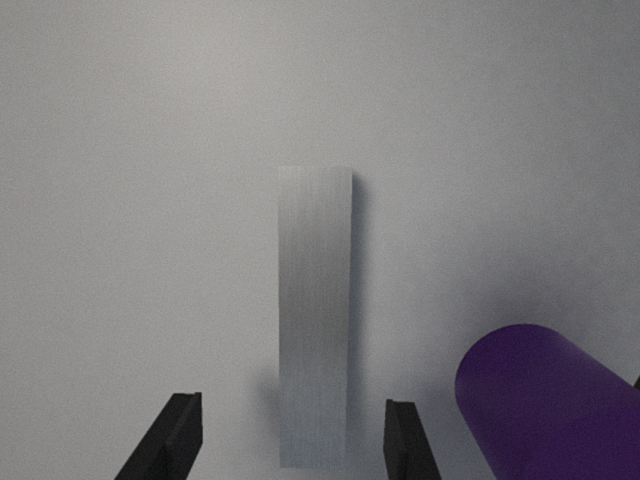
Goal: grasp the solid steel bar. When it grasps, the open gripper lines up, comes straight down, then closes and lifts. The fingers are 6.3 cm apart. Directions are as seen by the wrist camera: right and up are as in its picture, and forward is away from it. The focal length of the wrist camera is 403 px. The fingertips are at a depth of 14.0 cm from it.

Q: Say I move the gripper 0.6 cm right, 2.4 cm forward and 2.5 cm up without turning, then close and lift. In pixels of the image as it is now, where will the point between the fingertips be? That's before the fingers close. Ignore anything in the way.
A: [310, 333]

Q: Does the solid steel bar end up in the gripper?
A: No.

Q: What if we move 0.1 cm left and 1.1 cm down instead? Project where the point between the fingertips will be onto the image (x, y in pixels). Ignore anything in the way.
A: [291, 451]

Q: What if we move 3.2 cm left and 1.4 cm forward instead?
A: [211, 405]
